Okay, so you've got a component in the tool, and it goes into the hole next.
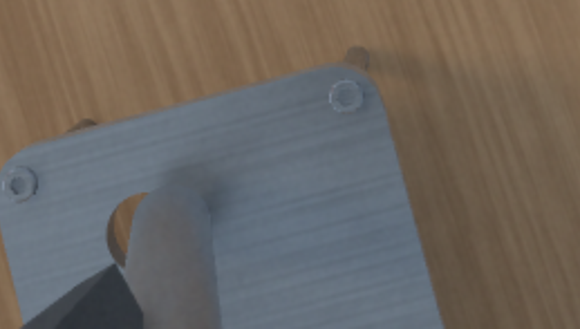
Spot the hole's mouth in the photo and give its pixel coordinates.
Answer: [147, 234]
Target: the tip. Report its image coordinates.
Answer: [171, 224]
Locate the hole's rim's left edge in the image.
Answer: [106, 234]
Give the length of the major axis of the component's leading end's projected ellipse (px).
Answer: 82 px
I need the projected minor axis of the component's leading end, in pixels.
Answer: 76 px
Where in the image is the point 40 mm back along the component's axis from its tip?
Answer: [169, 297]
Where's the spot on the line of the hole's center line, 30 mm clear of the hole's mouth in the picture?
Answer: [101, 298]
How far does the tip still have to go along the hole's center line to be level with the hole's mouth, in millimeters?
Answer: 8.4 mm
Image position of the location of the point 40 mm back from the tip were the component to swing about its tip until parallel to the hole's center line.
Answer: [109, 316]
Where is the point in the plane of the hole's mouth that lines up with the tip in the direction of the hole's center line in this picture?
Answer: [181, 209]
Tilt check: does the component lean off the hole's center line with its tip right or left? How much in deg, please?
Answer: Left, 11°
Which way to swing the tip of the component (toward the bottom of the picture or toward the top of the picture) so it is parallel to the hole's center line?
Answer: Up
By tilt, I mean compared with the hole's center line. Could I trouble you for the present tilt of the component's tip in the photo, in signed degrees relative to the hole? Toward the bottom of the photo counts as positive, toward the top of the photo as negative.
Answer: +3°
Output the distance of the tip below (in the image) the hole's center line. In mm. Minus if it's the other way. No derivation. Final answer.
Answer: -4.3
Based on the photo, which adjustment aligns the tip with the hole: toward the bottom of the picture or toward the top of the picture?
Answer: Down
